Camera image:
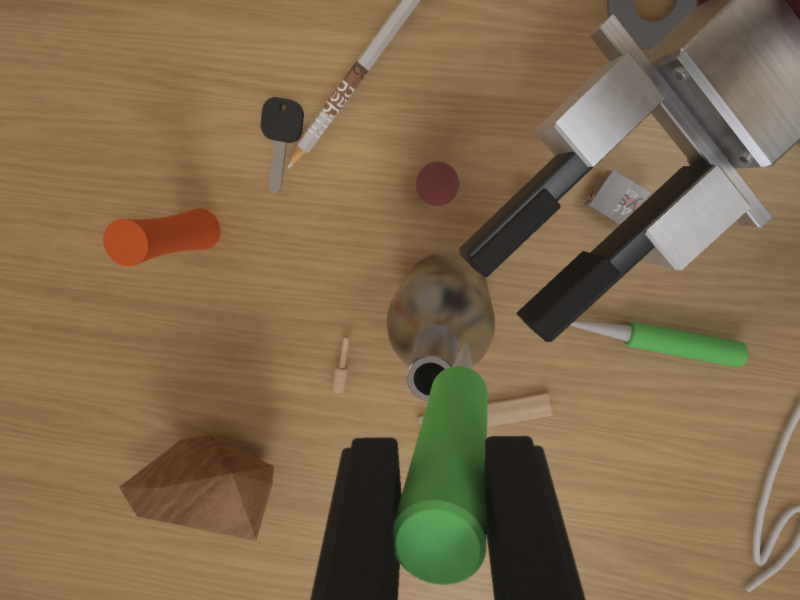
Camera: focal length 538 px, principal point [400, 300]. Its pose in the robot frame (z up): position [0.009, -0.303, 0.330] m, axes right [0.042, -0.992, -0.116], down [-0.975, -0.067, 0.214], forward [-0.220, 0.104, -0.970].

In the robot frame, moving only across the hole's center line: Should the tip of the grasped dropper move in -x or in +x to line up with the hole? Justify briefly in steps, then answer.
Move right ≈ -11.2 mm, along [-0.02, -1.00, 0.00]
Move away from the camera ≈ 14.5 mm, along [-1.00, 0.02, 0.00]
x: -11.2 × -0.02 + 14.5 × -1.0 = -14.3 mm
Final answer: -x
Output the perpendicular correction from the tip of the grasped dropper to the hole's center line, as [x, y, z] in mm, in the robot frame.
[-14.2, 11.6, 0.0]
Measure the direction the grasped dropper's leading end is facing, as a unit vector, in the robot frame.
[0.00, -0.04, -1.00]
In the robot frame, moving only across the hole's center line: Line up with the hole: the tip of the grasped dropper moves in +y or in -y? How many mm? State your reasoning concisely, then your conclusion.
Move right ≈ -11.2 mm, along [-0.02, -1.00, 0.00]
Move away from the camera ≈ 14.5 mm, along [-1.00, 0.02, 0.00]
y: -11.2 × -1.0 + 14.5 × 0.02 = 11.5 mm
Final answer: +y, 11.5 mm
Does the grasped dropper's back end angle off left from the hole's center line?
yes
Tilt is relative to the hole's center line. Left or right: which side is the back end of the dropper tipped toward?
Left
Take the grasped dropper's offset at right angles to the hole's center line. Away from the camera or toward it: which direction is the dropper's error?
Toward the camera.
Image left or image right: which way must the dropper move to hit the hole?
Image left
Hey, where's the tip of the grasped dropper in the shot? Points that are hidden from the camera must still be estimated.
[465, 346]
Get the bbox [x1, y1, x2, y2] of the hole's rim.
[413, 362, 448, 395]
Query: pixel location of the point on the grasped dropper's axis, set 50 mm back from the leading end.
[457, 402]
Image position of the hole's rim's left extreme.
[413, 377]
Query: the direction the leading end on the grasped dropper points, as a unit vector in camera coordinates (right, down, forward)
[0.16, -0.21, 0.96]
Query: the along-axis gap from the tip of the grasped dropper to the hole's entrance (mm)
2.3 mm
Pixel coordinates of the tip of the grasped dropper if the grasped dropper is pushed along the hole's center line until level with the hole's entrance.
[465, 344]
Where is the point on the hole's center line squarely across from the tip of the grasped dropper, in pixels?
[430, 381]
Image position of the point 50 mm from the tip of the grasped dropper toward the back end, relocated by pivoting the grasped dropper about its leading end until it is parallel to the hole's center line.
[466, 402]
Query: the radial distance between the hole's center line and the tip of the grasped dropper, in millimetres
18.3 mm
